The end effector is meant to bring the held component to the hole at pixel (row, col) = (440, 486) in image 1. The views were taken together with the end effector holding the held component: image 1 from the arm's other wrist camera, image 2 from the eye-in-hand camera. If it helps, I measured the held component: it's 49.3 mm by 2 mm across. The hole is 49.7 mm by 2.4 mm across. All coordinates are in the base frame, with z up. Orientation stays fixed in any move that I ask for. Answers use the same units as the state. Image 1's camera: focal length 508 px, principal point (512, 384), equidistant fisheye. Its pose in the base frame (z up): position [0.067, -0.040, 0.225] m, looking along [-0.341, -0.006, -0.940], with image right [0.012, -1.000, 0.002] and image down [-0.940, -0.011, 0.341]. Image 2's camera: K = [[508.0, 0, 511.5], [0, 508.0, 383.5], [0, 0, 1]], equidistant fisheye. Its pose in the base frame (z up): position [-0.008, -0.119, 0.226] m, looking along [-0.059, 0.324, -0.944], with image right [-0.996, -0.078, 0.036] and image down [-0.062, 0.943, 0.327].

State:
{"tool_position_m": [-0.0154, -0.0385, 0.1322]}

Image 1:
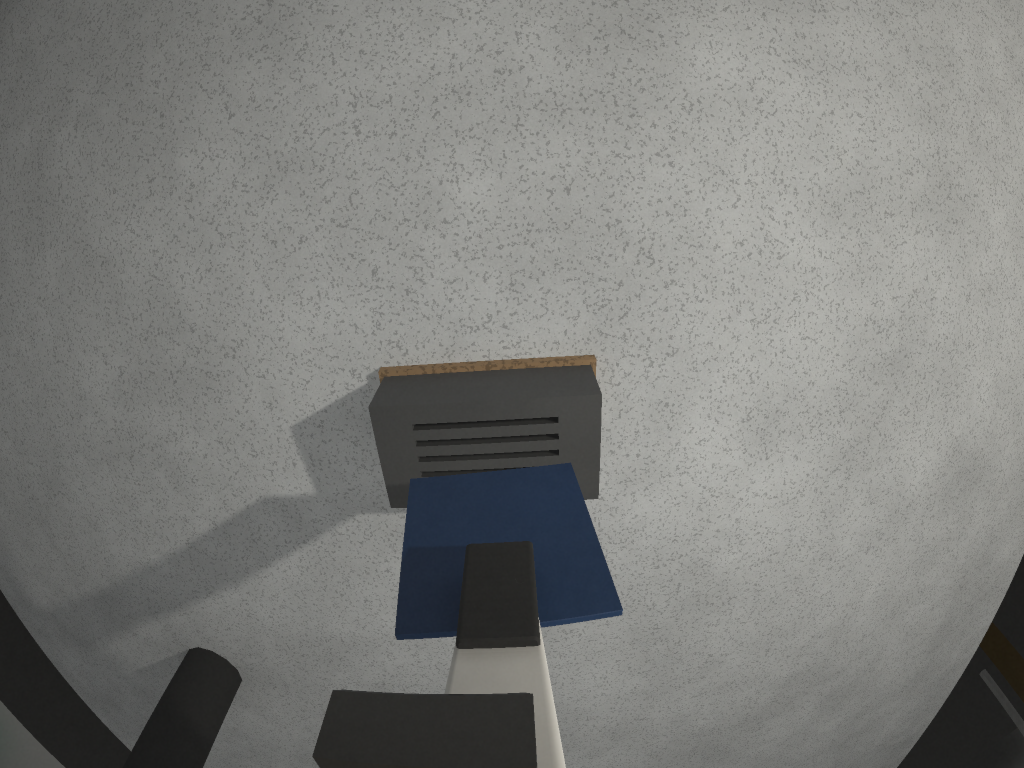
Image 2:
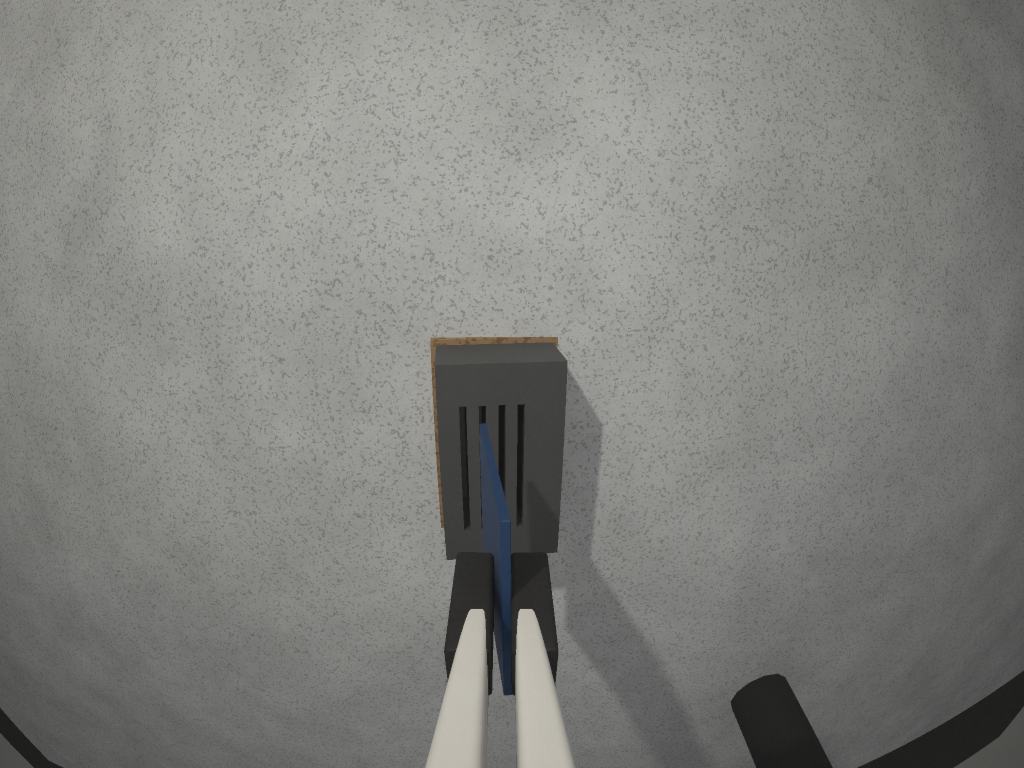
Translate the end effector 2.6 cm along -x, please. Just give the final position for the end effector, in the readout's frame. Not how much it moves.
[-0.0414, -0.0385, 0.1322]
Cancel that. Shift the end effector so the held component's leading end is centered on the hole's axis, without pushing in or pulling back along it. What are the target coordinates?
[-0.0168, -0.0362, 0.1321]
